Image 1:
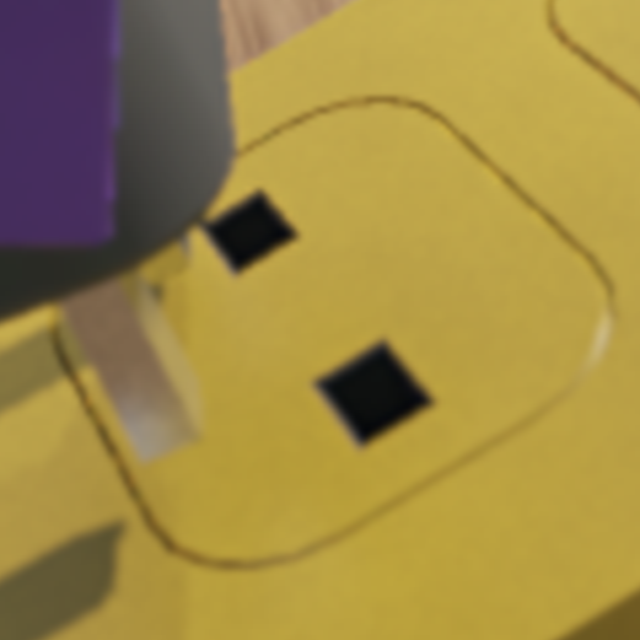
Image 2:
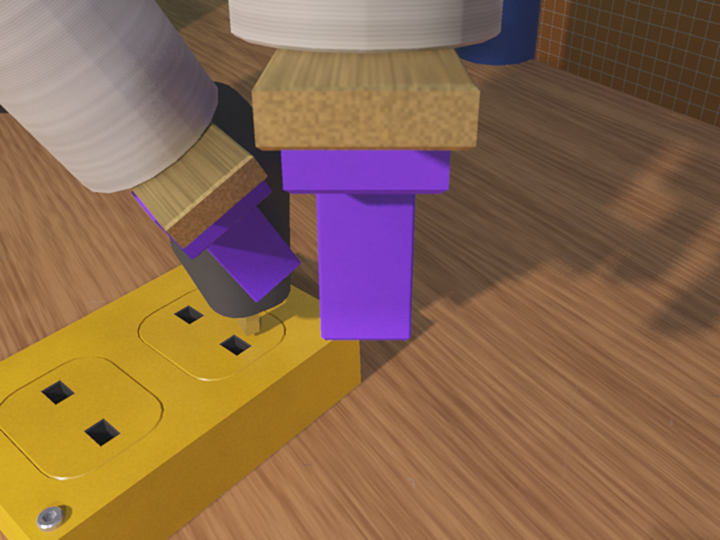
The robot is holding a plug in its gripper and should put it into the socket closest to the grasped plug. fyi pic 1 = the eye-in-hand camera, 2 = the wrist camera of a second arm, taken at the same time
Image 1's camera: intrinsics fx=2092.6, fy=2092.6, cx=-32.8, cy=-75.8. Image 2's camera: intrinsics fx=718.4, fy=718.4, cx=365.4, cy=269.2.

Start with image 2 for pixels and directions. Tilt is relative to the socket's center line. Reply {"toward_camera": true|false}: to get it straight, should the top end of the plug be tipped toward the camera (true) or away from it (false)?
{"toward_camera": false}
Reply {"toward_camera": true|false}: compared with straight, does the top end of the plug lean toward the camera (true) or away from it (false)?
{"toward_camera": true}
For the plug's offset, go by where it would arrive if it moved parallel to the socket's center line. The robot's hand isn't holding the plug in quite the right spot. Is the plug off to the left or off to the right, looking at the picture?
It's off to the right.
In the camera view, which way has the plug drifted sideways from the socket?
To the right
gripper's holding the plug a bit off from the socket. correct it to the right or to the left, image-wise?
to the left
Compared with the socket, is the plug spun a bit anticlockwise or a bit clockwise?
clockwise
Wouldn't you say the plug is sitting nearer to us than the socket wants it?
No
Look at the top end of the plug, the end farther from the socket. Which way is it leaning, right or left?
Right
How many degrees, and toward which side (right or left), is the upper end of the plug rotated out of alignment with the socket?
3° to the right
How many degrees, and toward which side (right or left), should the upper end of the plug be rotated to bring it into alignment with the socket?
3° to the left
